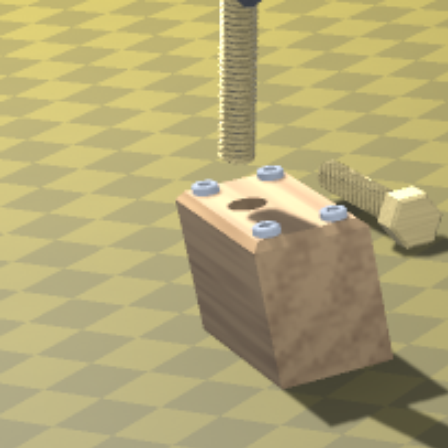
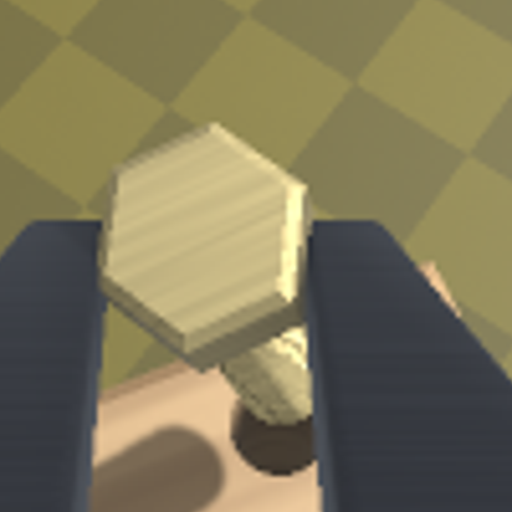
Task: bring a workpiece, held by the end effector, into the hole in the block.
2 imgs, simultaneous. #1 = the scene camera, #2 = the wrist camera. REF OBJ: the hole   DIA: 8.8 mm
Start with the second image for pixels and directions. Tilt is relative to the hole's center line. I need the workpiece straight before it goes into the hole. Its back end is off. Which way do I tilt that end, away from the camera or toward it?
Away from the camera.
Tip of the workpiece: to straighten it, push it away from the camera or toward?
Toward
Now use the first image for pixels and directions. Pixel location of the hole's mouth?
[247, 204]
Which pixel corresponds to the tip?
[236, 156]
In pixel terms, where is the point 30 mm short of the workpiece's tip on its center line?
[238, 26]
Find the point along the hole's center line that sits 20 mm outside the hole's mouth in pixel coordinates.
[228, 114]
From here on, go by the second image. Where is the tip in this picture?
[283, 375]
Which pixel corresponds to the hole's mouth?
[278, 425]
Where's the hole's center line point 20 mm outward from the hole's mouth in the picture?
[286, 330]
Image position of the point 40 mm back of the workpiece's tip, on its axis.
[216, 262]
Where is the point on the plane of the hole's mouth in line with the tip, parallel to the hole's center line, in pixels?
[279, 423]
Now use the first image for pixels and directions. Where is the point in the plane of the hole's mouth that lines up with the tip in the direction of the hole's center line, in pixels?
[246, 204]
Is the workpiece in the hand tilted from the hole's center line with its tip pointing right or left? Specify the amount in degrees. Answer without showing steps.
left, 11°
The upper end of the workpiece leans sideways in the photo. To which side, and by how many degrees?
Right, 11°
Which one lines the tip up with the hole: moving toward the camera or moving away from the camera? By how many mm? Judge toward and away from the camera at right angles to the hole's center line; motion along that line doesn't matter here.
toward, 0.1 mm
